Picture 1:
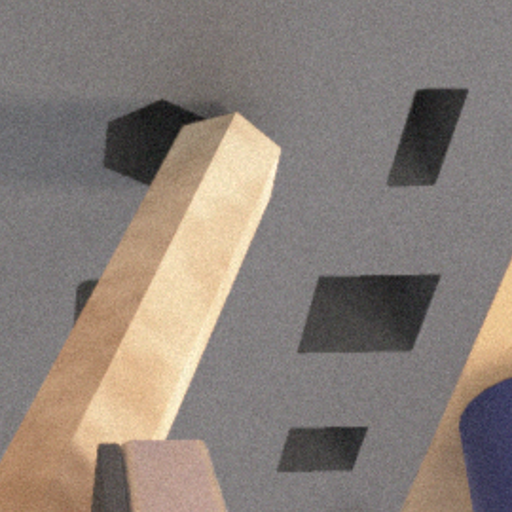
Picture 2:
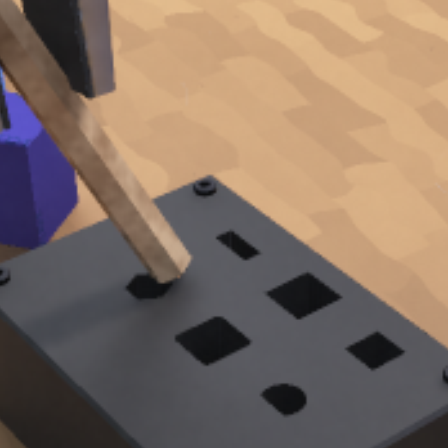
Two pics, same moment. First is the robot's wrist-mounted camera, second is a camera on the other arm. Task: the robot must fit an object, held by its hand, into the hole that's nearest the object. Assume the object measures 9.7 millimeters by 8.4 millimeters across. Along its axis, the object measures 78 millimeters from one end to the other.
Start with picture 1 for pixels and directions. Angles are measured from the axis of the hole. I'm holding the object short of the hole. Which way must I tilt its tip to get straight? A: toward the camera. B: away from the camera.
A
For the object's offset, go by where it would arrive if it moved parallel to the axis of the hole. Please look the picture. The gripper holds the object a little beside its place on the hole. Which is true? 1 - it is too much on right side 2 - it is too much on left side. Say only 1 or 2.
1
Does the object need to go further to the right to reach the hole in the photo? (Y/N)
N
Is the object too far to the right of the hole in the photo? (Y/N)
Y
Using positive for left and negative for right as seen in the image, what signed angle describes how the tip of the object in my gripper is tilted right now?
-19°
